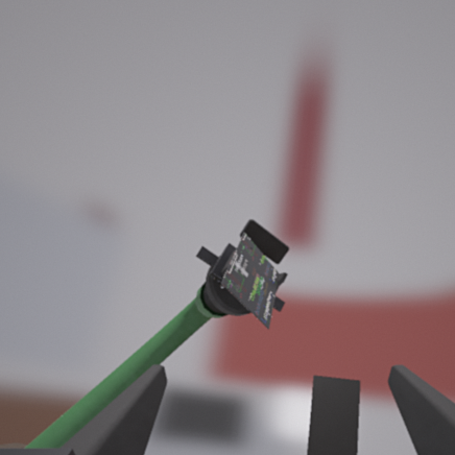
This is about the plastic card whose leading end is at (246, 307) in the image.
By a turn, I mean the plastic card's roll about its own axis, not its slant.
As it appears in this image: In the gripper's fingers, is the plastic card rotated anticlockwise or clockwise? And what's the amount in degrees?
Clockwise, 14°

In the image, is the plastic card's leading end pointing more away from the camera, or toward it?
Toward

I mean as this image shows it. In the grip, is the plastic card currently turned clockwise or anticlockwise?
Clockwise

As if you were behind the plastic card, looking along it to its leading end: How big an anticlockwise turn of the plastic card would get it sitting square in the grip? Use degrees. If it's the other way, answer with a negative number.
-14

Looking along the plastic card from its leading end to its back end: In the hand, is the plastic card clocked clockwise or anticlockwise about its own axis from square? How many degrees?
Clockwise, 14°
